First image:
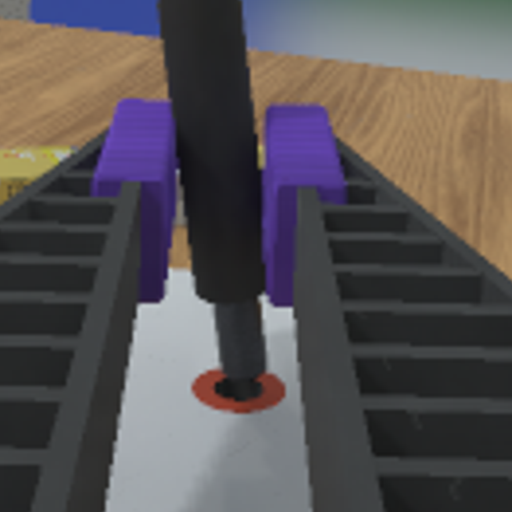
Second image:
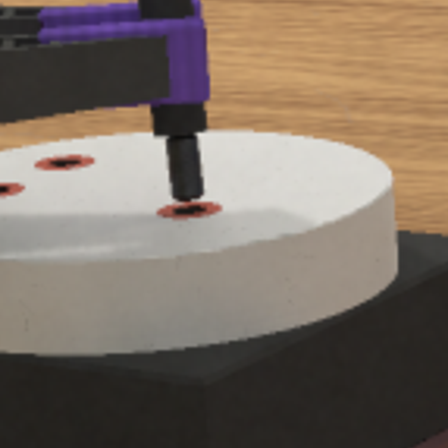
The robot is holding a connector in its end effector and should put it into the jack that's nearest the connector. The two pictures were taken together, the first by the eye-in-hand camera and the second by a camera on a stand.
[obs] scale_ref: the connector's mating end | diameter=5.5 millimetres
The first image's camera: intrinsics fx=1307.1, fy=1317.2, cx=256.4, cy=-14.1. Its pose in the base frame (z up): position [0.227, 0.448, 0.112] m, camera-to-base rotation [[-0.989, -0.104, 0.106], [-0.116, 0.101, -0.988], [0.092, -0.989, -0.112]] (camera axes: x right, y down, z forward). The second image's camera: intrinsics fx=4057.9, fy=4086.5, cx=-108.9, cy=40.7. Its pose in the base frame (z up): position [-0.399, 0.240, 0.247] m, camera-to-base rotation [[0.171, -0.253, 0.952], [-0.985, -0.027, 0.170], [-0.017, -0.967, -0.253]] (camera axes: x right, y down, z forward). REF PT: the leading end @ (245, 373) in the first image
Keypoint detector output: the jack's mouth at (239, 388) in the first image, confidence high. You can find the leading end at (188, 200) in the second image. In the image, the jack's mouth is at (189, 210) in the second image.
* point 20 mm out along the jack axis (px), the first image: (245, 222)
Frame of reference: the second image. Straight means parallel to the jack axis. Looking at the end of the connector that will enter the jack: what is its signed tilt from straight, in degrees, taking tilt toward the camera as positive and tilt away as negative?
9°
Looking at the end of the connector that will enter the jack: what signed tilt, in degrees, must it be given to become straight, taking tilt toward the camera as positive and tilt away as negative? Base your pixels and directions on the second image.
-9°
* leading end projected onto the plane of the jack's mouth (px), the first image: (244, 389)
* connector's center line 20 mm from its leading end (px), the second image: (174, 79)
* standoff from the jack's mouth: 1.9 mm
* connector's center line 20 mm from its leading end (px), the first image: (225, 210)
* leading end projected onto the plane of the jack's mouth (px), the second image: (189, 211)
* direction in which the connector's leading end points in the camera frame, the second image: [0.12, 0.99, 0.05]
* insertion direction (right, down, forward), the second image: [0.09, 0.98, 0.20]
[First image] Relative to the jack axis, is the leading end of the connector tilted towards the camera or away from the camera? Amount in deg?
2 degrees away
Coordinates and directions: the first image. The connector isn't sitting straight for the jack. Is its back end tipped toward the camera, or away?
Toward
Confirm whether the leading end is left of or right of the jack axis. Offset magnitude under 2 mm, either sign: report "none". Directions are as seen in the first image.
none
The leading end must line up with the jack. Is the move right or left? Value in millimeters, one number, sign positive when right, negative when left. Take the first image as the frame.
-0.7
